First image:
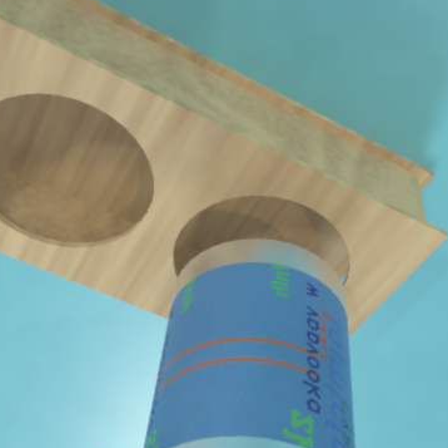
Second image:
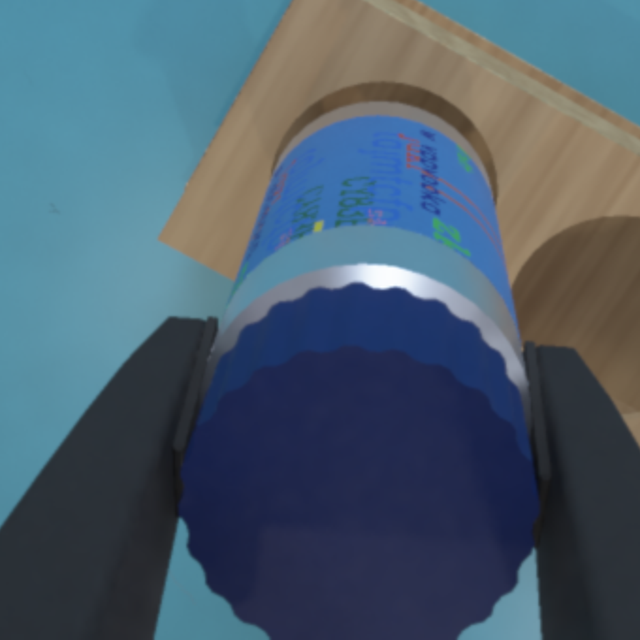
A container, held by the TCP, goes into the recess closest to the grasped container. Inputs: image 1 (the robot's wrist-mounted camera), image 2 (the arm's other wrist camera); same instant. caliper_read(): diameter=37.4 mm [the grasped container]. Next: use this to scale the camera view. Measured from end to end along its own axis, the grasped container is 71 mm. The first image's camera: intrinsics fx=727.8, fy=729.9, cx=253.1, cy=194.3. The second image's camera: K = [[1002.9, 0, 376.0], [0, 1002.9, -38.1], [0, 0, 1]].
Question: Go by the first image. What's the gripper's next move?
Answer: Move the container 1 mm nearer to the camera. Then guide it straight in.
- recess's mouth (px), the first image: (260, 265)
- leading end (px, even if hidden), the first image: (260, 296)
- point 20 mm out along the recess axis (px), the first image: (255, 333)
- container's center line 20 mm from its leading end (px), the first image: (255, 370)
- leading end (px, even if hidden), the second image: (380, 204)
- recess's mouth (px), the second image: (383, 190)
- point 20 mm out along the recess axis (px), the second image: (380, 243)
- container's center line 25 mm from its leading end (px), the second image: (374, 278)
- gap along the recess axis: 8 mm
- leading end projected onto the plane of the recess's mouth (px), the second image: (381, 183)
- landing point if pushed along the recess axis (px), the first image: (262, 269)
